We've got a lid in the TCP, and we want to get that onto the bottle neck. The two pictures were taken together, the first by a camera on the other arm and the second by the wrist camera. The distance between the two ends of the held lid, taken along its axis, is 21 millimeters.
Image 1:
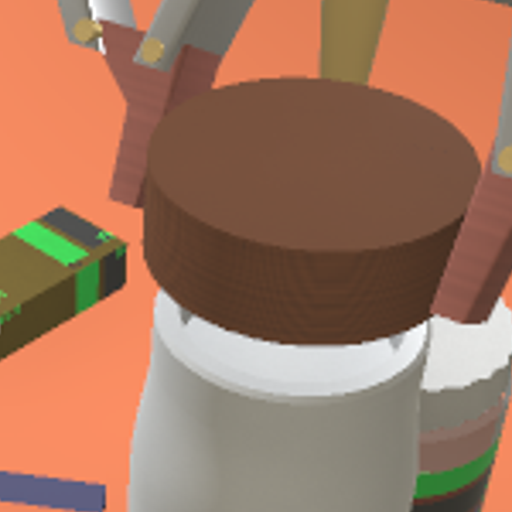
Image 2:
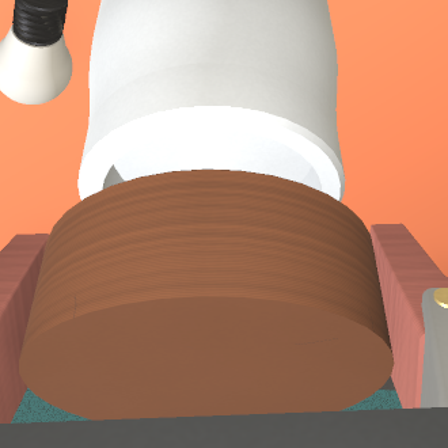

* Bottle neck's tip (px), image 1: (292, 311)
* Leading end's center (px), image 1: (300, 250)
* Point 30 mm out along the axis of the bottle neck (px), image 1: (309, 181)
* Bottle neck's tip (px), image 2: (213, 199)
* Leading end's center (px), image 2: (212, 264)
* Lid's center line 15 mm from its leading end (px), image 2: (210, 345)
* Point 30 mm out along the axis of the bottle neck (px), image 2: (210, 348)
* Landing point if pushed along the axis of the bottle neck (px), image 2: (213, 199)
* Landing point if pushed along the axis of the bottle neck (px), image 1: (292, 311)
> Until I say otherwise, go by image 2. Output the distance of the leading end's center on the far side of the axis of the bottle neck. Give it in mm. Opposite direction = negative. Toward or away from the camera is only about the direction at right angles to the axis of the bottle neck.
0.0
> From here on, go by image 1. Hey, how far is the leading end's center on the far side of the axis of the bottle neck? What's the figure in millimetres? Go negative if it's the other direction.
0.0
